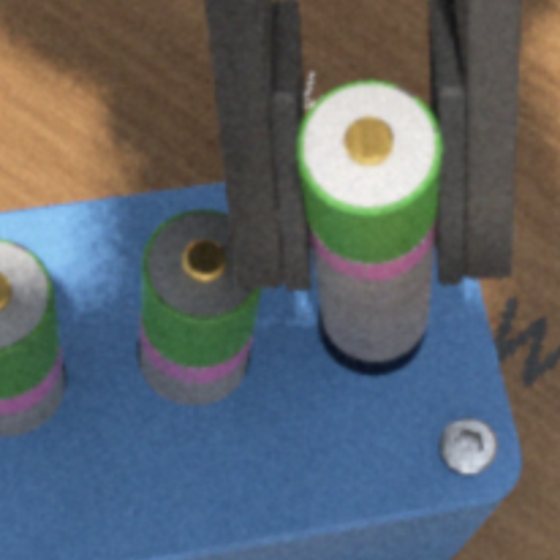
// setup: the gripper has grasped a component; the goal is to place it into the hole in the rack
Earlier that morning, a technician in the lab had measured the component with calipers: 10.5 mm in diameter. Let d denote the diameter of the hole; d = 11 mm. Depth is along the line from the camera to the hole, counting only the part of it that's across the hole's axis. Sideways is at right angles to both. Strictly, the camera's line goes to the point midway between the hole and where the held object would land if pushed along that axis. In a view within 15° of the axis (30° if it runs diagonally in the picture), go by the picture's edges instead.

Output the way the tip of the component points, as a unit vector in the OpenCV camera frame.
[0.00, 0.34, 0.94]
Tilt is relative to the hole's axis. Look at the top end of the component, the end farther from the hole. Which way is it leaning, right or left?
Left
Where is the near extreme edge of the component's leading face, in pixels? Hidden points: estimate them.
[357, 357]
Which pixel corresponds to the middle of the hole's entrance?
[371, 323]
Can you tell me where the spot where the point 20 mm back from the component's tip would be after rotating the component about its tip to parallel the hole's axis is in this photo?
[407, 230]
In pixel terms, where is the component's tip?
[375, 310]
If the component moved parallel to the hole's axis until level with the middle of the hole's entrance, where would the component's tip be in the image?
[370, 322]
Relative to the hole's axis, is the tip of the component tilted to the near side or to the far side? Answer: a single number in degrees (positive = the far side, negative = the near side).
+7.4
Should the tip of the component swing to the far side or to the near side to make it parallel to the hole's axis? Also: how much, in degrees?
7.4° to the near side
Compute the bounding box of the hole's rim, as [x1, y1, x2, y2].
[317, 272, 425, 376]
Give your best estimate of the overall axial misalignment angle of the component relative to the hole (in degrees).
9.8
